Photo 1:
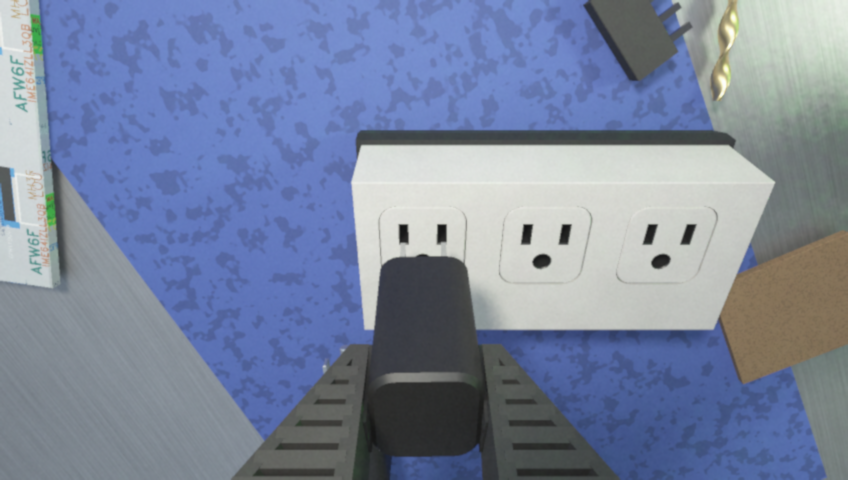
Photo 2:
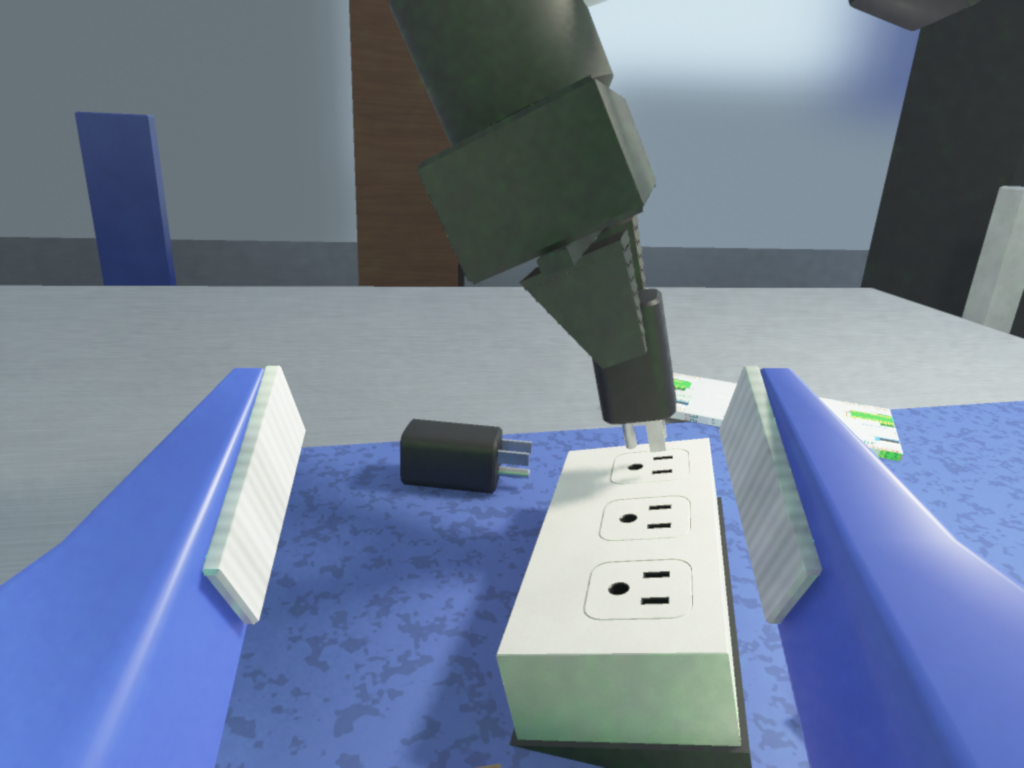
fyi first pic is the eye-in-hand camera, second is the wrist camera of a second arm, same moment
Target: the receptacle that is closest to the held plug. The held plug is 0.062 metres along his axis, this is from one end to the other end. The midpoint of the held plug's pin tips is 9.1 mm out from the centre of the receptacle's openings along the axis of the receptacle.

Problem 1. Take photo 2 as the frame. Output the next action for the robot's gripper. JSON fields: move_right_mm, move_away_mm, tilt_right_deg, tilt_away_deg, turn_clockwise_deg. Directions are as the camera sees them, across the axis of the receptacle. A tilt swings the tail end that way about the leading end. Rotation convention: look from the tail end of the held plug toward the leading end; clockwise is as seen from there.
{"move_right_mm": 0.3, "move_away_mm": 0.2, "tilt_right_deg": 0, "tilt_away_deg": 1, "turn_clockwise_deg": 0}
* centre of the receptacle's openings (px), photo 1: (422, 247)
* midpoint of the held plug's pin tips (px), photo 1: (423, 263)
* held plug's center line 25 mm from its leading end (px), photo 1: (424, 314)
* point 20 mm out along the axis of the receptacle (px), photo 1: (422, 283)
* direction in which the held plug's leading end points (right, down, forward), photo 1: [-0.01, -0.56, 0.83]
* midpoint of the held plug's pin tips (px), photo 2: (645, 445)
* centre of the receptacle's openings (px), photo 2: (649, 465)
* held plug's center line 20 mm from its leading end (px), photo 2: (638, 400)
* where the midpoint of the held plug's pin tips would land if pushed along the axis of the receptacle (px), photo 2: (649, 466)
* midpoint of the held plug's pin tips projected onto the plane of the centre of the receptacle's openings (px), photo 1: (423, 247)
